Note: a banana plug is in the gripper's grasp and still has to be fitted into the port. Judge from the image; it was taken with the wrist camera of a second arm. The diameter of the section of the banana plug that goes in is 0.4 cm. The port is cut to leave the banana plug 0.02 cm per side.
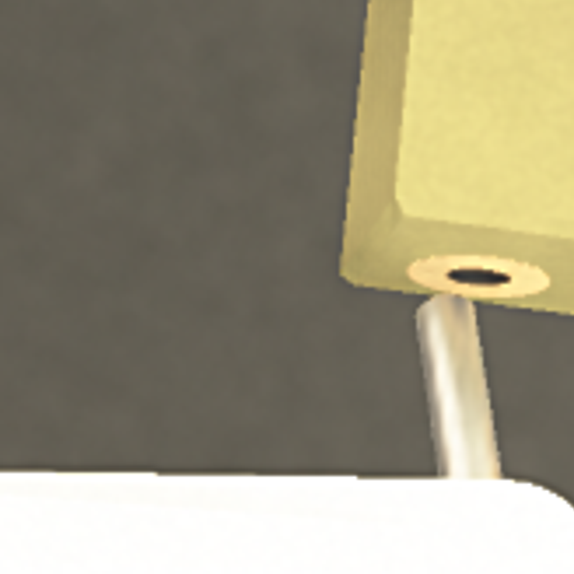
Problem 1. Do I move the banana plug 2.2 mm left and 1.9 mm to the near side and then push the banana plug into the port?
No. That move goes the wrong way. Swing the banana plug's rear end 11° left and 21° to the far side, pivoting on its tip. Shift the banana plug 2.2 mm right and 1.9 mm to the near side. Then guide it straight in.

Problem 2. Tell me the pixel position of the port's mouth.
(478, 276)

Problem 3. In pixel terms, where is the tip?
(443, 306)

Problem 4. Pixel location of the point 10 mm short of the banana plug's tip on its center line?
(463, 432)

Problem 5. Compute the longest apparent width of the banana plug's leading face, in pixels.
41

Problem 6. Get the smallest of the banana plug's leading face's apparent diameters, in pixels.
24

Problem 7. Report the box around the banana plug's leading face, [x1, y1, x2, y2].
[423, 293, 464, 318]

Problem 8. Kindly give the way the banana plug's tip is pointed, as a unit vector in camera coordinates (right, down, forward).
[-0.15, -0.71, 0.69]

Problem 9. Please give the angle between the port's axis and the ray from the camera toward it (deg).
74

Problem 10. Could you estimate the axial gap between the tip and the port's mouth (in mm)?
1.7

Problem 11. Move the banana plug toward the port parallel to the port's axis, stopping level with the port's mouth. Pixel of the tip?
(445, 281)

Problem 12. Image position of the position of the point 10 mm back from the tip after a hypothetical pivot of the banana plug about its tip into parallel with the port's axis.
(431, 453)

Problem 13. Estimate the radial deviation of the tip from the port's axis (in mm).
2.9
